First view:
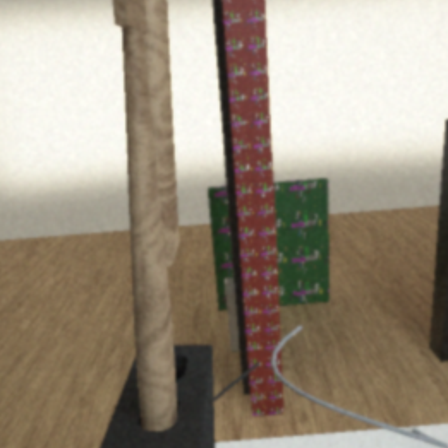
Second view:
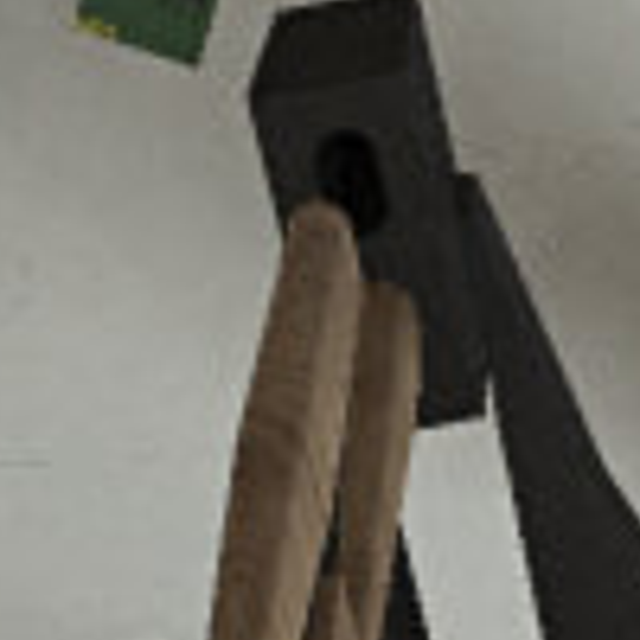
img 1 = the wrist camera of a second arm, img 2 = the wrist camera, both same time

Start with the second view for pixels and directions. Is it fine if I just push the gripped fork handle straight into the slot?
No. Move the gripped fork handle 1.4 mm to the right and 2.4 mm further from the camera. Then slide it straight in.
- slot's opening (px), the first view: (170, 367)
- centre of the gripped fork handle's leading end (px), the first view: (164, 261)
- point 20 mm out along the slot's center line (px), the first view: (166, 291)
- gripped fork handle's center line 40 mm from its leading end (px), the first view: (153, 76)
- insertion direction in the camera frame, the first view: [0.01, 0.92, 0.40]
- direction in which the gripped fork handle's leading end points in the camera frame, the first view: [0.01, 0.92, 0.40]
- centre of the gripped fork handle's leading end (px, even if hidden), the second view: (328, 245)
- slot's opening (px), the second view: (351, 184)
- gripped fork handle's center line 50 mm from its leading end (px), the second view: (287, 456)
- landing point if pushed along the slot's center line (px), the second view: (343, 164)
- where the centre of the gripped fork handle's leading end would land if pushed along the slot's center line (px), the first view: (170, 362)
